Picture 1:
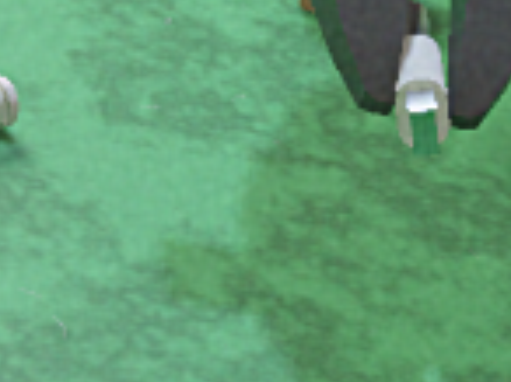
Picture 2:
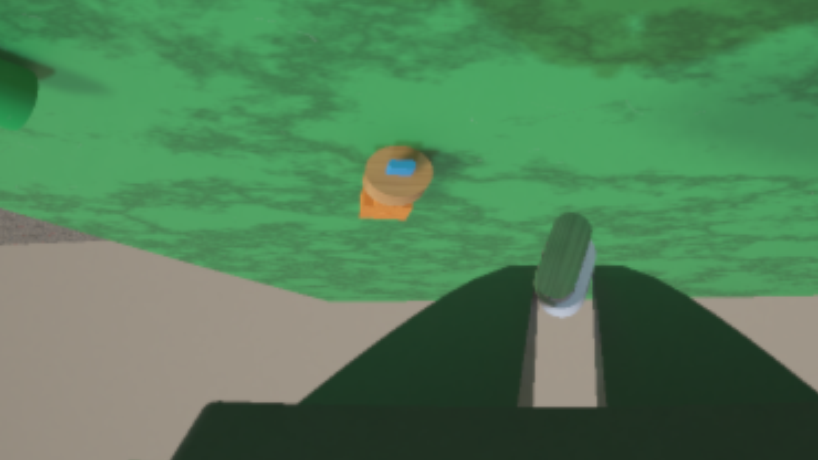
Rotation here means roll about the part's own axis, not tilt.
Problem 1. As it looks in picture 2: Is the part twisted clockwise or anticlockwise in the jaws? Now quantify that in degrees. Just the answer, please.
Clockwise, 18°
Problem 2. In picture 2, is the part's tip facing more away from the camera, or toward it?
Away
